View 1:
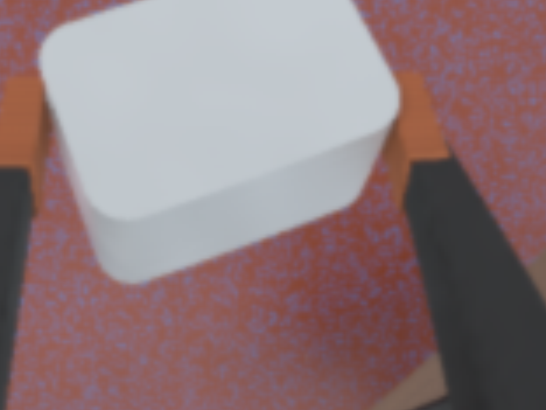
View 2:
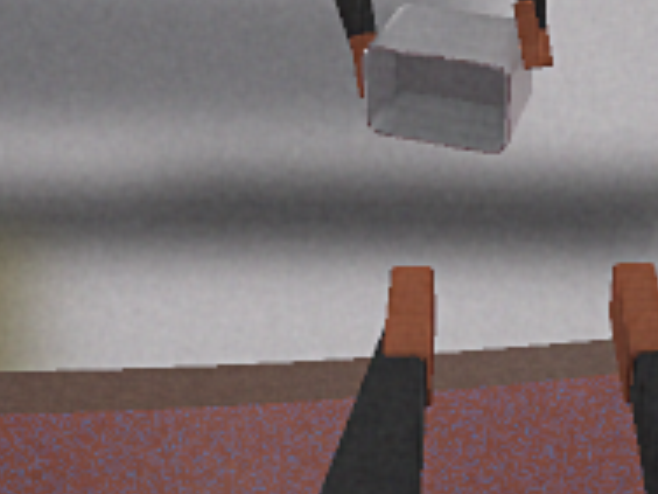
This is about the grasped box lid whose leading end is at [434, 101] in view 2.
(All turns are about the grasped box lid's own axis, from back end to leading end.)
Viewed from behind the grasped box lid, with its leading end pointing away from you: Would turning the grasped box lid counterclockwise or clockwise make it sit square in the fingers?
clockwise
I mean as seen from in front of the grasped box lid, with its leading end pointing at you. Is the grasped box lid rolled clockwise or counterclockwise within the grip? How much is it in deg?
20° clockwise
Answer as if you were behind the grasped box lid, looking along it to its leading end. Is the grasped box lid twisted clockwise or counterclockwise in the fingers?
counterclockwise
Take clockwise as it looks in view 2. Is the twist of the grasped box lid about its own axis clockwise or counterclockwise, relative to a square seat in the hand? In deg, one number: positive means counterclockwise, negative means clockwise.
-20
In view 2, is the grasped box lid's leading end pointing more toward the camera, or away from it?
toward
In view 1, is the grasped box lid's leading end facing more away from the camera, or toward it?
away
